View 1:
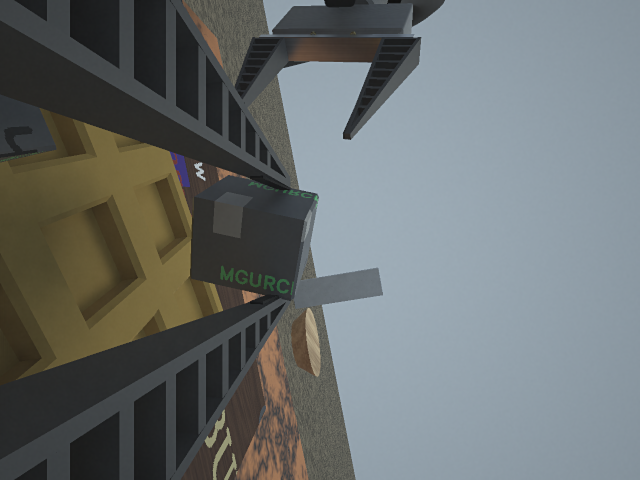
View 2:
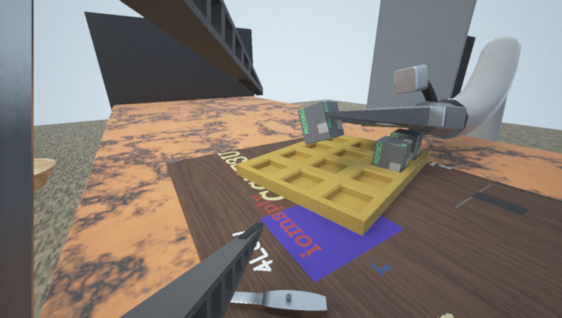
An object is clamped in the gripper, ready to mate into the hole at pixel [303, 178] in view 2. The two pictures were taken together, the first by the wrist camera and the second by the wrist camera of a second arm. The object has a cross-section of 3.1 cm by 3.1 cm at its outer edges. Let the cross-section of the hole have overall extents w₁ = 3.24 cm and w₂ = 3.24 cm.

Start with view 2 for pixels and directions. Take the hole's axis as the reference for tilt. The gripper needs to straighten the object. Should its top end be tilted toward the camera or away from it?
toward

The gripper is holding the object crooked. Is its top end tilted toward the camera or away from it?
away

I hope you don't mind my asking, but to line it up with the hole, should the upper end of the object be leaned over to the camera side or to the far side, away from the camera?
Camera side

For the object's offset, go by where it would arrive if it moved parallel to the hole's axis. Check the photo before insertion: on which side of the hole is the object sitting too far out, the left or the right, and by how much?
The right, 19.9 mm

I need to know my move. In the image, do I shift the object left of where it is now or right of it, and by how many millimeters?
Left of it, 19.9 mm

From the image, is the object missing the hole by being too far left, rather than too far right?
No

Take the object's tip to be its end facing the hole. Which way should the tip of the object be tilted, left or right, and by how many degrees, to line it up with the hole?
Left, 16 degrees

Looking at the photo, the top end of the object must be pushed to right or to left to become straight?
right

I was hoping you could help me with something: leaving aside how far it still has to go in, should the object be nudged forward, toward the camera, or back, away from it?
forward
